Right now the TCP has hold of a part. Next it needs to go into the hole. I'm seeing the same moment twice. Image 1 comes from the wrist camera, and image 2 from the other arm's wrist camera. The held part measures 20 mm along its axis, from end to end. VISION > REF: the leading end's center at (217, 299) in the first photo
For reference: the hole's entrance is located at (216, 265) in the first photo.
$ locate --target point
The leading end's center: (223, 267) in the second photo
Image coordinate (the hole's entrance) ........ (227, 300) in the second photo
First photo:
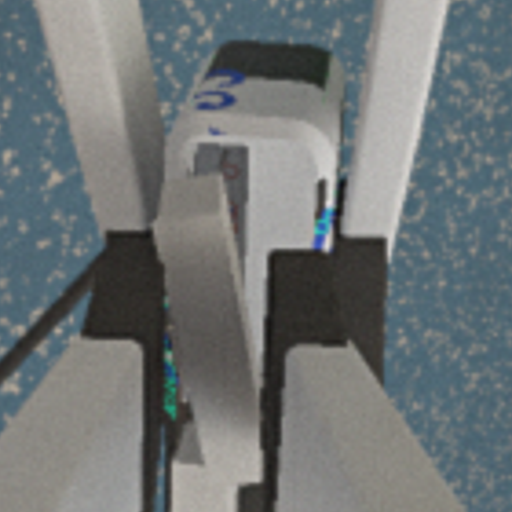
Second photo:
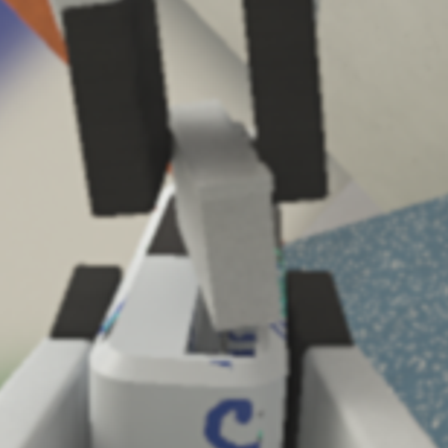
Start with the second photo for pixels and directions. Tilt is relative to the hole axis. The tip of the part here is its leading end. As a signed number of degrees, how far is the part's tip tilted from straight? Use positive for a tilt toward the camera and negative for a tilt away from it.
-6°
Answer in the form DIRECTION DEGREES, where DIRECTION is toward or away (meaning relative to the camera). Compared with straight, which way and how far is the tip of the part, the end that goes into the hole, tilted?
away 6
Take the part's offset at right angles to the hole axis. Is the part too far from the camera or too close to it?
Too far from the camera, by 3.9 mm.
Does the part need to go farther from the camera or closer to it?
Closer to the camera, by 3.9 mm.
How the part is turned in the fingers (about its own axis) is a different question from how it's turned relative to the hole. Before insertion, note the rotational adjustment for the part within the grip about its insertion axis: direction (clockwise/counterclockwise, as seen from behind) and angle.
Clockwise, 12°
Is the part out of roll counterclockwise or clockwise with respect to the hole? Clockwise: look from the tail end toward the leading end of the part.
Counterclockwise
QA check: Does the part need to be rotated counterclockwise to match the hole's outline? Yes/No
No
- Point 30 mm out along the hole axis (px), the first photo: (181, 372)
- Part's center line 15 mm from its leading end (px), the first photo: (215, 343)
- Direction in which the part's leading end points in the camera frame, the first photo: [0.04, -0.31, 0.95]
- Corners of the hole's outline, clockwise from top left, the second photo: (205, 256), (260, 258), (256, 358), (183, 354)
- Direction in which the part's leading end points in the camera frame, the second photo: [0.10, 0.93, 0.34]
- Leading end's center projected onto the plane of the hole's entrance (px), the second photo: (223, 290)
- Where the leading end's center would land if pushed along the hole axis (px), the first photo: (220, 287)
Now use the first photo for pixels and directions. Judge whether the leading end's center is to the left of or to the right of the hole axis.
Right
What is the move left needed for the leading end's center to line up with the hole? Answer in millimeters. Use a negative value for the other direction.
1.7
